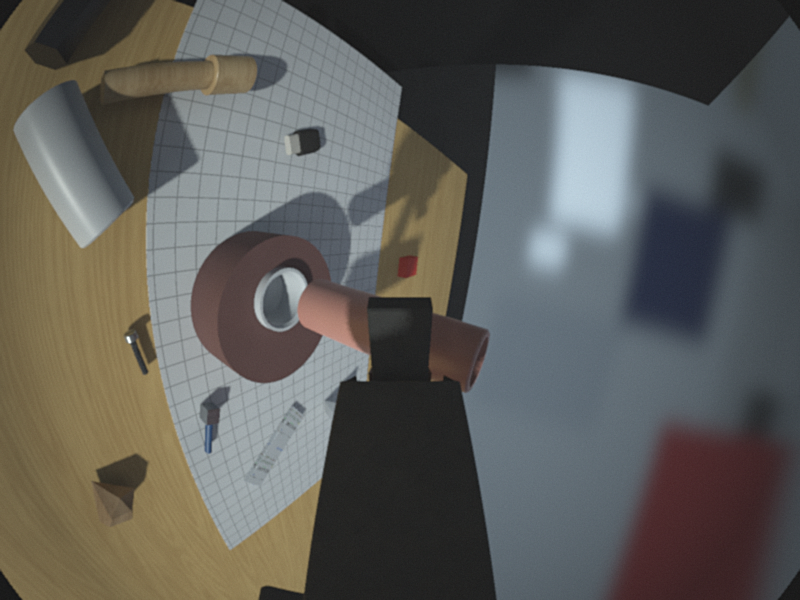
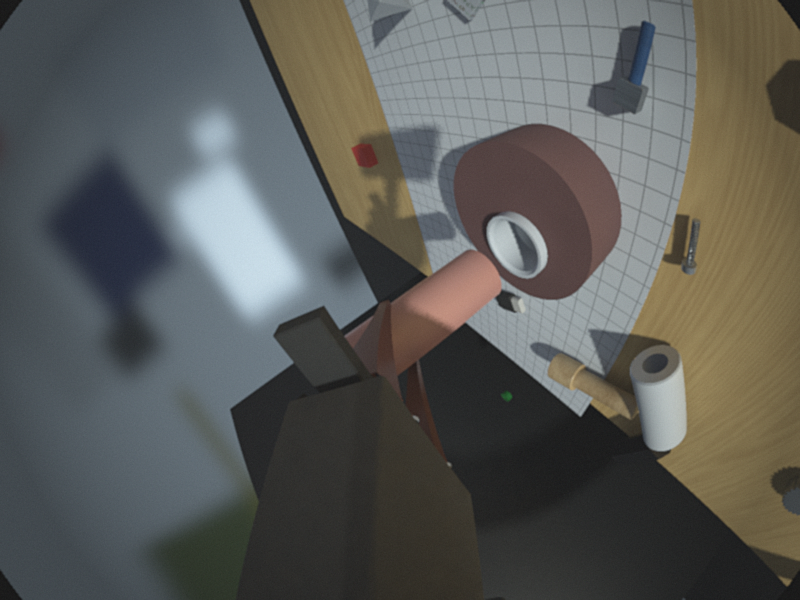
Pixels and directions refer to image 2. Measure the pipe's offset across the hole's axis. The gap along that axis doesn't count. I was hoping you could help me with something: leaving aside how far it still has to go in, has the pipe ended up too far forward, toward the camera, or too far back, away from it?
back
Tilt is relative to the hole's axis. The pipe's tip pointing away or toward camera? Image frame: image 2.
away
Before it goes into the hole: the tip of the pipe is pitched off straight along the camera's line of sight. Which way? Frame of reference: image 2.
Away from the lens
